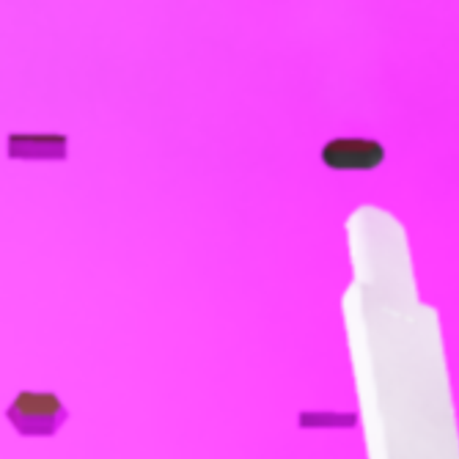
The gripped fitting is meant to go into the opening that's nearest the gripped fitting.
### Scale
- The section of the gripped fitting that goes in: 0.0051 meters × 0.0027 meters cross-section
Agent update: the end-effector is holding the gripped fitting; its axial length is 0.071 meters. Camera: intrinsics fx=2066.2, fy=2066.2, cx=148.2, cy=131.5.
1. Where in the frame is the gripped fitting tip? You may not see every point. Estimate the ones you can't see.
(373, 216)

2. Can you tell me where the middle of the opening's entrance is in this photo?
(352, 154)

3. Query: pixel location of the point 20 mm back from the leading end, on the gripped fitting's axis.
(397, 353)

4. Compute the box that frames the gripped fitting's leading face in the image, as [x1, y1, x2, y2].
[356, 205, 390, 227]

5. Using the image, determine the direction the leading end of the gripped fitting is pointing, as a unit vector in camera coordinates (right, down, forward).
[0.00, -0.50, 0.86]

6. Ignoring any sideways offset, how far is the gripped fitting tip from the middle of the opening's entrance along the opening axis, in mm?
6.8 mm

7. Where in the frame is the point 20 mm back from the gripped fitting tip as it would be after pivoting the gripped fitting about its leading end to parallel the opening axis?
(398, 357)

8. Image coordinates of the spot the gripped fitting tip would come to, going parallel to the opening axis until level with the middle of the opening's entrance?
(366, 174)

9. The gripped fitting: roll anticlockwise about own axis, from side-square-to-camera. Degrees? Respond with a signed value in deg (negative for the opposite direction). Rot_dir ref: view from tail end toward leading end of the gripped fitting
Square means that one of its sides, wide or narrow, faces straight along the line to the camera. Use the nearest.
-36

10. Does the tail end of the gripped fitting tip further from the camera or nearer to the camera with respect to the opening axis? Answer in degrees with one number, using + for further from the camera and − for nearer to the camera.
-1

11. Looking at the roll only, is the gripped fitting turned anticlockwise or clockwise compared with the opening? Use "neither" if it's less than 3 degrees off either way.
Clockwise

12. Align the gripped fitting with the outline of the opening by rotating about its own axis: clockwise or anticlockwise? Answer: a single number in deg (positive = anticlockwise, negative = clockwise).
+23

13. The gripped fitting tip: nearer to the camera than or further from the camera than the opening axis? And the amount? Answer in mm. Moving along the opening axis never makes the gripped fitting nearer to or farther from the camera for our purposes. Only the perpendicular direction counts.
2.4 mm further

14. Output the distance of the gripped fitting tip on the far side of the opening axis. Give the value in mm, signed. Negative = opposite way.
+2.4
